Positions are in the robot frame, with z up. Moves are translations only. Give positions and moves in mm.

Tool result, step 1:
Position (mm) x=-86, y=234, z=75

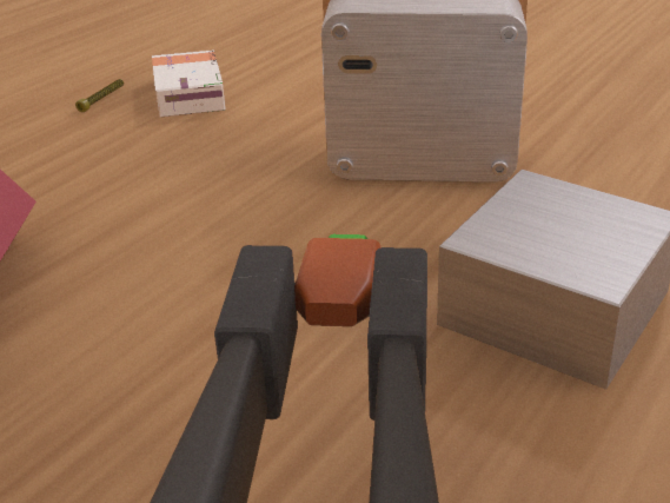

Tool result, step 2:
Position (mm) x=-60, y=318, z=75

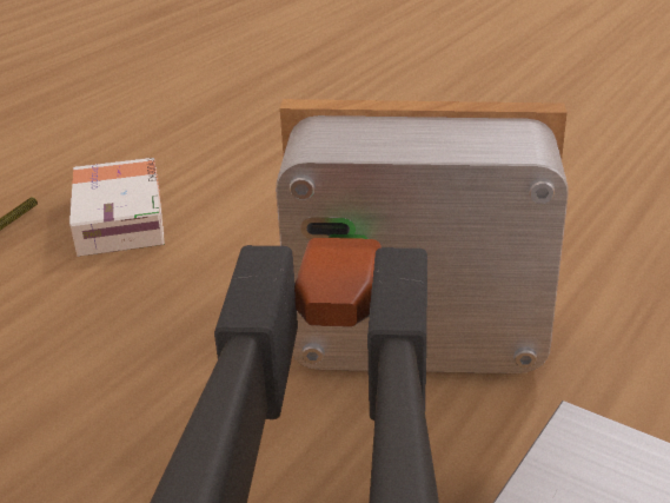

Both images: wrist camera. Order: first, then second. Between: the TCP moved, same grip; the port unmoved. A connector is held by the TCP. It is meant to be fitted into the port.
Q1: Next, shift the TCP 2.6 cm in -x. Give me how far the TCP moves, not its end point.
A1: x=-26, y=0, z=0
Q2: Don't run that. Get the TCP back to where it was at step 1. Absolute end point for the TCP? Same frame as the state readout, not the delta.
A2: x=-86, y=234, z=75
